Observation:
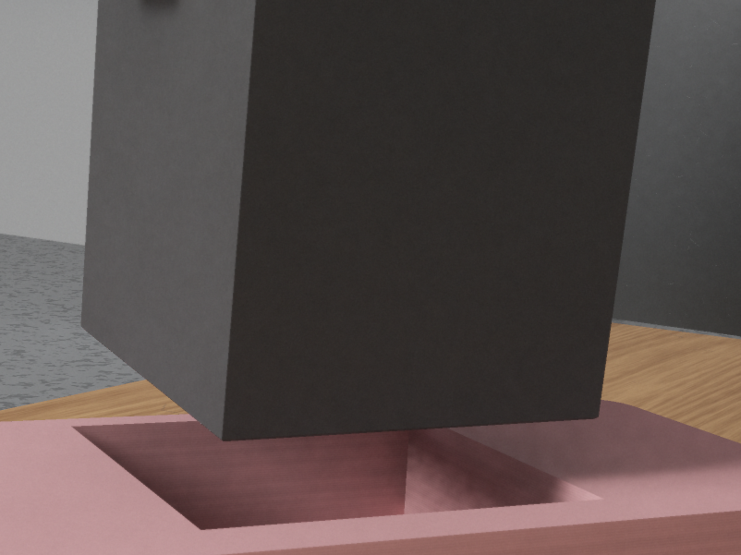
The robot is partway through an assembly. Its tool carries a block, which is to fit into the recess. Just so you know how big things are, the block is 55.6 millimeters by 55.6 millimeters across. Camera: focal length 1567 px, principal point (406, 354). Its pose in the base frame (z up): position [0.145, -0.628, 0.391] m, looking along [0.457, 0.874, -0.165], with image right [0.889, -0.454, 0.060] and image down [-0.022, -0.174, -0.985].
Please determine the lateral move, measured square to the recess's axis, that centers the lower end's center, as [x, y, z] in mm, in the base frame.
[-2.3, -5.1, 0.0]

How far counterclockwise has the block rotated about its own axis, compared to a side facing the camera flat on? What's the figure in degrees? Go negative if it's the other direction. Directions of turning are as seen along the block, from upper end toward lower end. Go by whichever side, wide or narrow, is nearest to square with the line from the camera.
27

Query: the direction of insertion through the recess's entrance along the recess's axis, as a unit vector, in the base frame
[0.00, 0.00, -1.00]

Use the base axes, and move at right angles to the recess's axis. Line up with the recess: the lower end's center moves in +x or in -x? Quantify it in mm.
-x, 2.3 mm

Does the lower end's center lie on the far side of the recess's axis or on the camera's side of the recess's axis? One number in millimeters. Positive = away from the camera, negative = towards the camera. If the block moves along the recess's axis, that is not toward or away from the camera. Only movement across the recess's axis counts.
5.6

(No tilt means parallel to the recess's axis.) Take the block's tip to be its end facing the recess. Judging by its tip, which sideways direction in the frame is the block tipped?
Left

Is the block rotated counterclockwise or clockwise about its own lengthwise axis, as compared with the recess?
Counterclockwise

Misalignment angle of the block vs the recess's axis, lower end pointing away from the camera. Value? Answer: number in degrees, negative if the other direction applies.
5

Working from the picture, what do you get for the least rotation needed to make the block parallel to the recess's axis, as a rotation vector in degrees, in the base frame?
[-5, 0, 0]

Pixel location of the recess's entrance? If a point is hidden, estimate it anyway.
(323, 460)

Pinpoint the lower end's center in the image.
(328, 372)

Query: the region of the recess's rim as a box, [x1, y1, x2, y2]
[71, 411, 604, 530]

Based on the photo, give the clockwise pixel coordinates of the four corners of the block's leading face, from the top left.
(80, 328), (404, 321), (598, 419), (221, 442)

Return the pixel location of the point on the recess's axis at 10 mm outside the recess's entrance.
(327, 391)

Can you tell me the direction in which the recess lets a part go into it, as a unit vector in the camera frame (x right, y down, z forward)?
[-0.06, 0.98, 0.16]

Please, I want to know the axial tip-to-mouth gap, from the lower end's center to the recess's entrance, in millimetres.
11.7 mm

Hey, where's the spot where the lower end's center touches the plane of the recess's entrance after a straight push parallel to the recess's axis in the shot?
(323, 451)
